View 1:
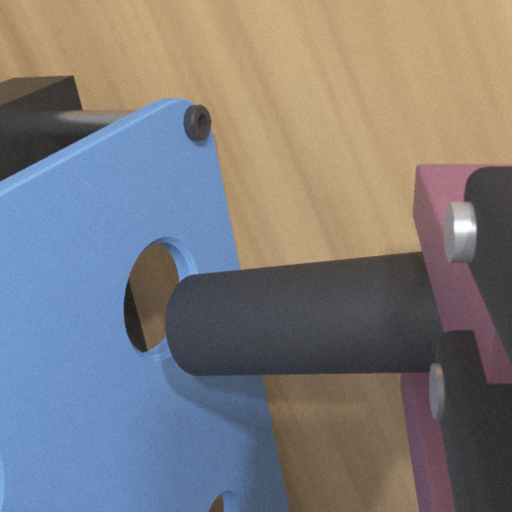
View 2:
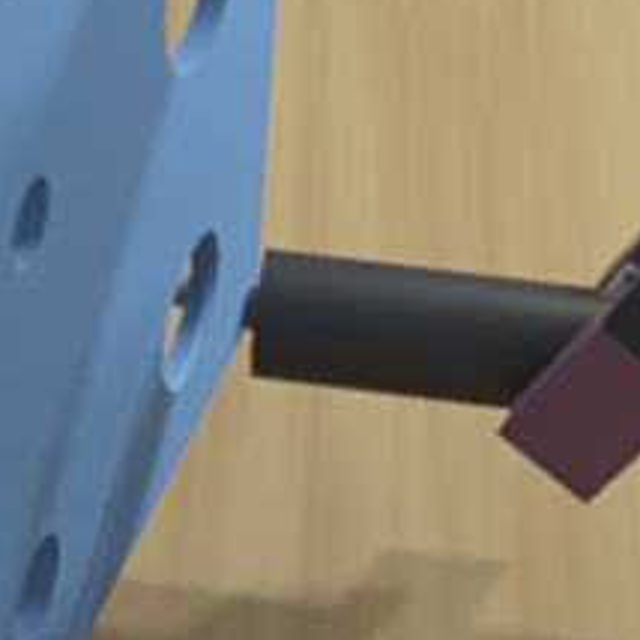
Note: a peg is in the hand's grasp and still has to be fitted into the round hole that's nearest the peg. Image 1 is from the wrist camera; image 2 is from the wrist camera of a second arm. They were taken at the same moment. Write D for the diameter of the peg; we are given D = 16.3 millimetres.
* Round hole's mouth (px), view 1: (164, 298)
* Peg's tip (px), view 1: (199, 324)
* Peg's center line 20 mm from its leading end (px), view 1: (304, 318)
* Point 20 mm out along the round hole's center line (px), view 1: (267, 311)
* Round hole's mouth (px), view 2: (192, 311)
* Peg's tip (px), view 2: (258, 312)
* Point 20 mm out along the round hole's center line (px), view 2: (343, 349)
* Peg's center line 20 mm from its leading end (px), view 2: (419, 332)
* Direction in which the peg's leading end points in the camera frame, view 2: [-0.99, -0.13, 0.08]
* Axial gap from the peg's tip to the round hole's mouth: 9 mm
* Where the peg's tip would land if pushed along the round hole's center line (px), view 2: (188, 295)
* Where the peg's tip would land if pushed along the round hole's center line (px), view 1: (153, 318)
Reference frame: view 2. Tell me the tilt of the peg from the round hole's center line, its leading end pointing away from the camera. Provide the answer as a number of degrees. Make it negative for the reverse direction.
-7.9
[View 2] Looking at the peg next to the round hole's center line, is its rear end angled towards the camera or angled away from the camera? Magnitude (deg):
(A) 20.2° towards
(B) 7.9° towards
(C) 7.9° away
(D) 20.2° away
C
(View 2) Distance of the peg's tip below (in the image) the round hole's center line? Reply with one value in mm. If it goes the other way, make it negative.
-2
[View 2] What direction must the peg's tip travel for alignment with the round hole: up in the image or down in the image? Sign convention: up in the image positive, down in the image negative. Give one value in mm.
-2
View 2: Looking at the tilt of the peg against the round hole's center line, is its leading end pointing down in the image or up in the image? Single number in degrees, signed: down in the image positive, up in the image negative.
7.1
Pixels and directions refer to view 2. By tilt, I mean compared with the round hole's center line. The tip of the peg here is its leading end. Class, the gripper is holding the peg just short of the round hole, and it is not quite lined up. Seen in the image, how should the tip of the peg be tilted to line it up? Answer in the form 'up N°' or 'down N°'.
up 7.1°
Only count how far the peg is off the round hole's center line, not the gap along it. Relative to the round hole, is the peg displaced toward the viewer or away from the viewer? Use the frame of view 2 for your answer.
Toward the viewer
